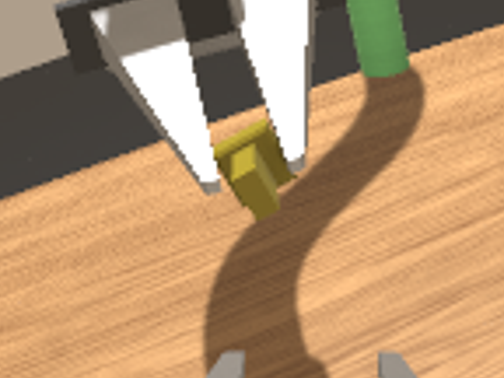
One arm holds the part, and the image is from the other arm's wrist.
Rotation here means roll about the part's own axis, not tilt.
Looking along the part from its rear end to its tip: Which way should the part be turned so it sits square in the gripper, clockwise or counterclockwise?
counterclockwise
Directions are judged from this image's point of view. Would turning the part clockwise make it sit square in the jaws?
yes
